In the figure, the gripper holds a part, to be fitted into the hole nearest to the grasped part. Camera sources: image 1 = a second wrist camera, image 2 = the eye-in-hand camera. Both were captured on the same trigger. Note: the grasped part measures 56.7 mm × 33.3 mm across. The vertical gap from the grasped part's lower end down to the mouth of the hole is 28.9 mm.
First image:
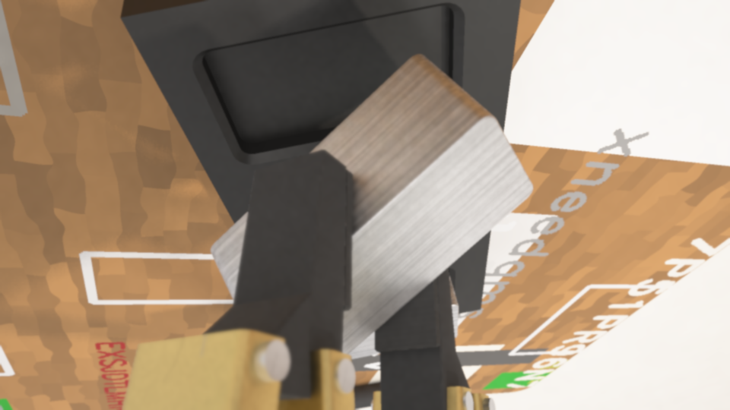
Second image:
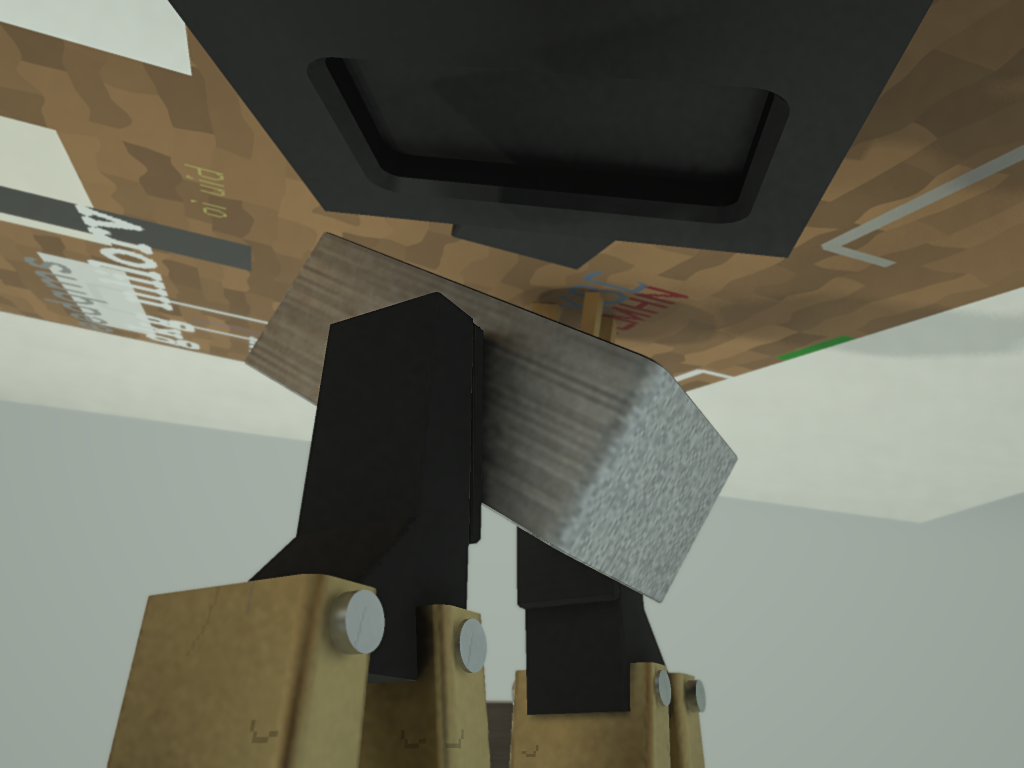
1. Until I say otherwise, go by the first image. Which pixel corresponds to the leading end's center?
(351, 187)

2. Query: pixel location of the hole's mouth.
(339, 92)

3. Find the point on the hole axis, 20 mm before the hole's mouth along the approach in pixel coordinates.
(350, 152)

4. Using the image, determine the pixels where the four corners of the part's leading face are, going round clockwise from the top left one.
(204, 251), (419, 48), (474, 133), (300, 291)

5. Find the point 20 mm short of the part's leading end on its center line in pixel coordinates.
(400, 252)

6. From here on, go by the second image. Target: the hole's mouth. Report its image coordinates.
(546, 150)

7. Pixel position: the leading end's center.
(523, 341)

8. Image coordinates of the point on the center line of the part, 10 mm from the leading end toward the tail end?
(487, 405)

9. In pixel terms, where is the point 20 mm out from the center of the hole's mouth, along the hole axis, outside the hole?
(525, 281)

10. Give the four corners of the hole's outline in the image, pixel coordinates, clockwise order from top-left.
(315, 64), (777, 99), (734, 220), (382, 186)

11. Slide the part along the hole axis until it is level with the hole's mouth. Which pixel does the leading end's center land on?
(554, 147)

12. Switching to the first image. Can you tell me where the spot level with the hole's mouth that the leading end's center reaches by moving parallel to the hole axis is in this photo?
(334, 97)

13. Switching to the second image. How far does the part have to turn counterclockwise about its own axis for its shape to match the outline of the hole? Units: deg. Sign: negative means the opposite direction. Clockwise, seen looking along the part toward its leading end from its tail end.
-24

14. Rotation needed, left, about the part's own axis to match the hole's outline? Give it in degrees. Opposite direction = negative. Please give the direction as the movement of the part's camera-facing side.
-24

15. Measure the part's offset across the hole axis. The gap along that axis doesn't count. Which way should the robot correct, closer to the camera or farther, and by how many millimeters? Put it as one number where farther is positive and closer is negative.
+1.3 mm

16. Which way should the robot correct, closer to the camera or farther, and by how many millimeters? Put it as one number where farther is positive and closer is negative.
+1.3 mm

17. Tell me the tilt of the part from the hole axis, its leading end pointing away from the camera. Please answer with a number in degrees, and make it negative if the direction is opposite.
-5

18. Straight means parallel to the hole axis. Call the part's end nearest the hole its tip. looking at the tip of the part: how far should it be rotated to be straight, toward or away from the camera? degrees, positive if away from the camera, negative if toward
+5°

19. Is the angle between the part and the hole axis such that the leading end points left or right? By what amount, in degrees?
Right, 21°

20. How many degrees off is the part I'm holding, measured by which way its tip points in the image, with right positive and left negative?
21°

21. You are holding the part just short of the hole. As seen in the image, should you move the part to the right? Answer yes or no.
No

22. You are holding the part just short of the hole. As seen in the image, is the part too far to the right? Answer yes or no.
Yes
